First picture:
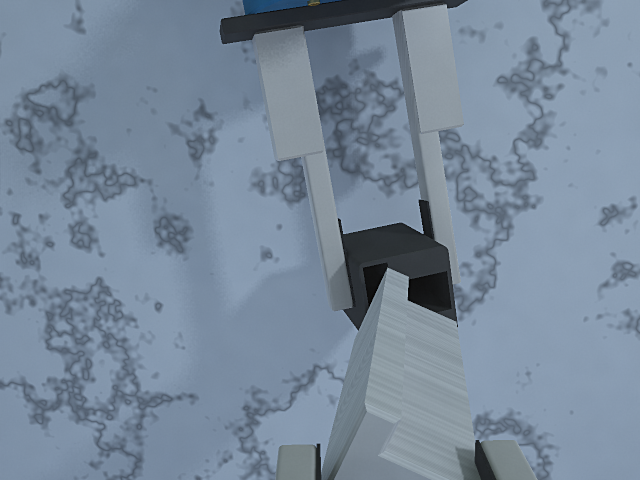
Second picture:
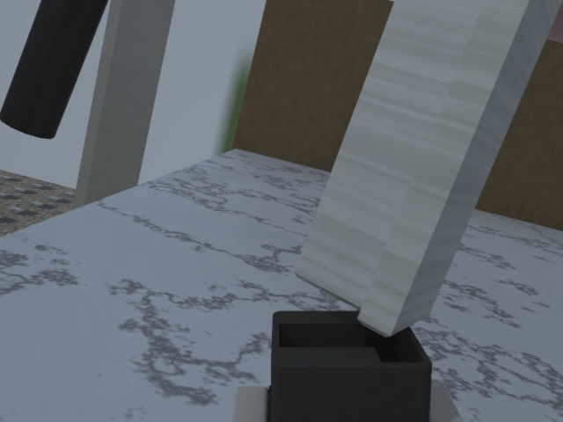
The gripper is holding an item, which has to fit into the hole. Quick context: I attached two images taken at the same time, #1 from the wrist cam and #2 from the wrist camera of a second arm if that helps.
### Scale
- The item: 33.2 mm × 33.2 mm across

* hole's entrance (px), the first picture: (409, 299)
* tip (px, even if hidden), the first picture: (409, 320)
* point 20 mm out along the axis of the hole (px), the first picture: (426, 314)
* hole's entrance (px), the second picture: (343, 334)
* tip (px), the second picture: (354, 300)
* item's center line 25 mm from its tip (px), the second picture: (388, 215)
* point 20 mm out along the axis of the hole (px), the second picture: (345, 261)
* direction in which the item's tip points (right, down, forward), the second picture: [-0.33, 0.93, 0.18]
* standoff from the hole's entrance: 7.7 mm
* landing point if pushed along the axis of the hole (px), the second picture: (354, 326)
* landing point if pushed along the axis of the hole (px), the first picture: (403, 314)
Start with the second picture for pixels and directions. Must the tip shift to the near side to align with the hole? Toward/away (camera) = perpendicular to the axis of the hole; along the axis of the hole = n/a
yes
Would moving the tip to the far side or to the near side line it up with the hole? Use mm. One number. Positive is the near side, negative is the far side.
6.1
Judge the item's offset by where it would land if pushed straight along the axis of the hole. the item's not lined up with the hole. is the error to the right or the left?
to the right
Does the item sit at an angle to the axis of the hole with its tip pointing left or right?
left
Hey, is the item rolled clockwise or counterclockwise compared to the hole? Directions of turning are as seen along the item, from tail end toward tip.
clockwise
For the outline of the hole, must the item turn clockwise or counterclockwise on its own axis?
counterclockwise
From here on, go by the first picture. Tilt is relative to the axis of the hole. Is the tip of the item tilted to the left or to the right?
The tip is tilted to the right.
